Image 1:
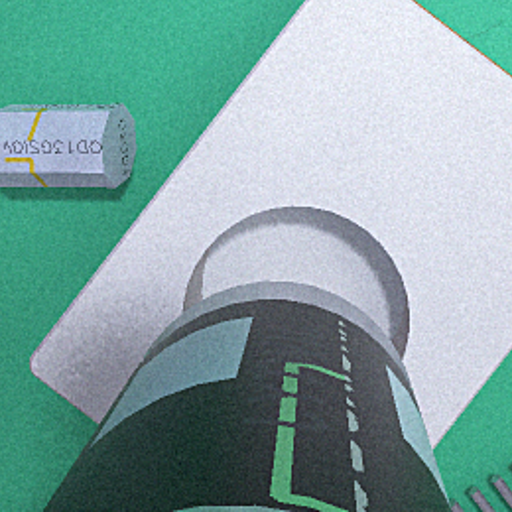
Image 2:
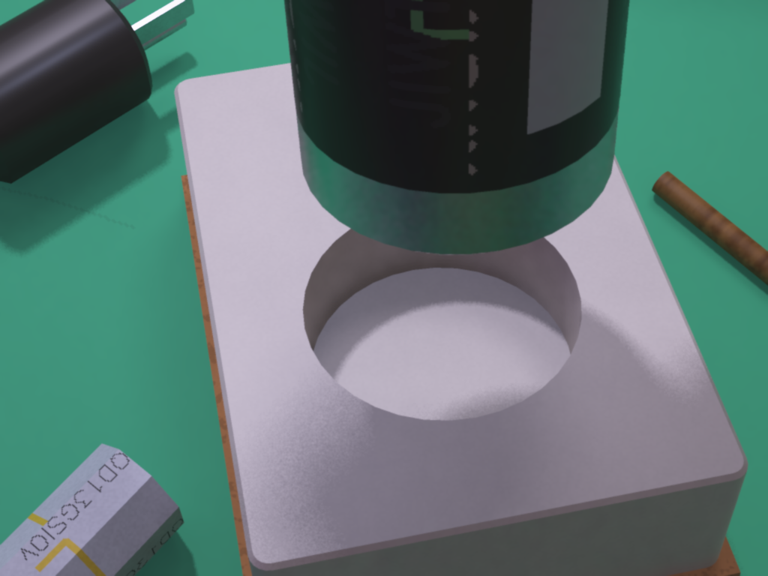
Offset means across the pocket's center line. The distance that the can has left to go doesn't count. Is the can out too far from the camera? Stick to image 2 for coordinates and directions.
No

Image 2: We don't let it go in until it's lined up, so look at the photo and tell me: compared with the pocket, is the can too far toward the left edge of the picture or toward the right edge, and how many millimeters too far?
Toward the right edge, 2 mm

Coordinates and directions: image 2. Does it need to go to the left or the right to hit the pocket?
left

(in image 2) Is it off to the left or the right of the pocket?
right

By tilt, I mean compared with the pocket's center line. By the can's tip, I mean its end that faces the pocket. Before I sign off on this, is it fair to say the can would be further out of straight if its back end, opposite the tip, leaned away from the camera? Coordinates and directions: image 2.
Yes

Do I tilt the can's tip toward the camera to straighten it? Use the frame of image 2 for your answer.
No.

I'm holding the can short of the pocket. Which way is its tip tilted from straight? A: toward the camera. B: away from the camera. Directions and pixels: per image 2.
A
